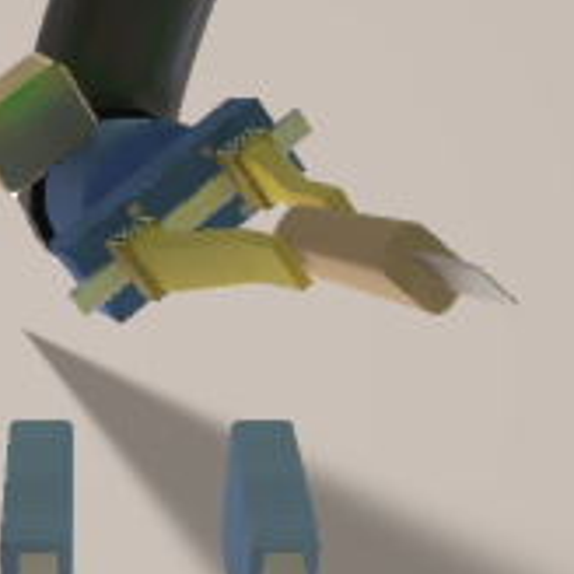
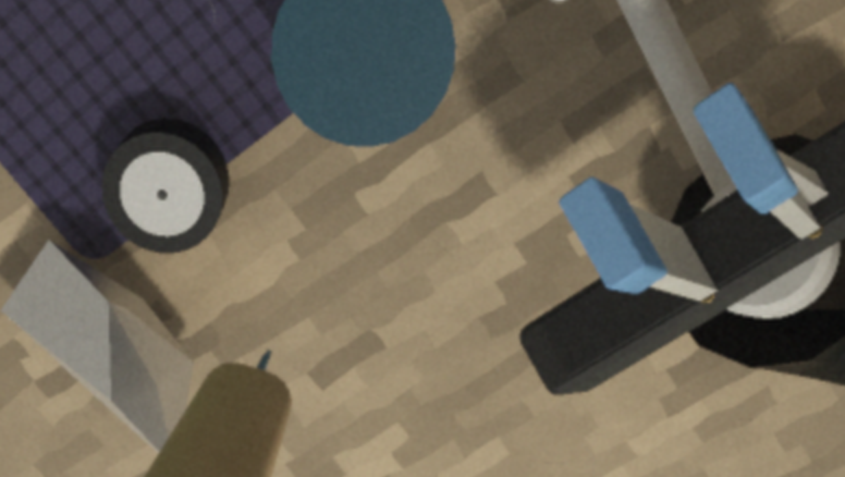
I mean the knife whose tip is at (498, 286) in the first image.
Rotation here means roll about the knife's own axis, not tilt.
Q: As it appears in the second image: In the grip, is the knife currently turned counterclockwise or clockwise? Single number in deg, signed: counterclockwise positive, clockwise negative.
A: -15
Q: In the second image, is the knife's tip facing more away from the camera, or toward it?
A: Away
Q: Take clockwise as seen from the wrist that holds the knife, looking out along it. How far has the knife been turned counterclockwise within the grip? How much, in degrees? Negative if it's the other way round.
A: -15
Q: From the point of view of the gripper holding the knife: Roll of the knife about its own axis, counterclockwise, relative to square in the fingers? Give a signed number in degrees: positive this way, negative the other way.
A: -15
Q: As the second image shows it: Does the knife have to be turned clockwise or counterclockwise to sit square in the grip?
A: Counterclockwise
